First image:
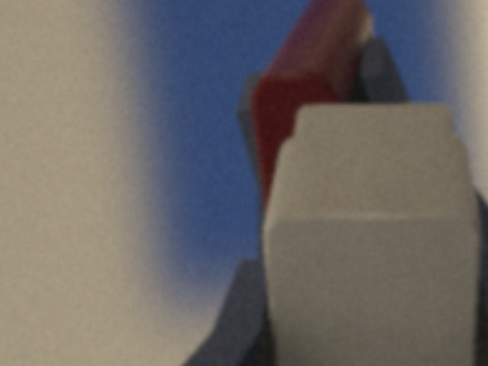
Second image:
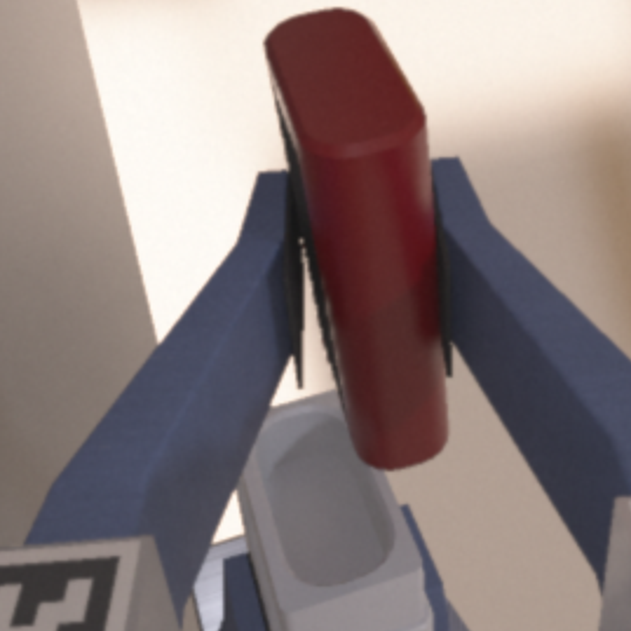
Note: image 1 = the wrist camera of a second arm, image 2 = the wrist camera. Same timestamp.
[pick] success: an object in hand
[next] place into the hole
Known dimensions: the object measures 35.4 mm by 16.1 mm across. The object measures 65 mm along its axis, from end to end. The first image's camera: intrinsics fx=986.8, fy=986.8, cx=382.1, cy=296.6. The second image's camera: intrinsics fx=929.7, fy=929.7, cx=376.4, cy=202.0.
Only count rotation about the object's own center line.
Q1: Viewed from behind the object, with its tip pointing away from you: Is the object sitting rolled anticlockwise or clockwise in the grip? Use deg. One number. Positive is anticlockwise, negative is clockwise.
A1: 12

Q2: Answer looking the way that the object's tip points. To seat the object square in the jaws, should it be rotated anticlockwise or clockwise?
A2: clockwise

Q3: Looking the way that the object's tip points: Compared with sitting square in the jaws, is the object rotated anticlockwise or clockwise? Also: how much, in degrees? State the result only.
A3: anticlockwise, 12°

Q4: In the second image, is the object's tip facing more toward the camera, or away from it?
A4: away
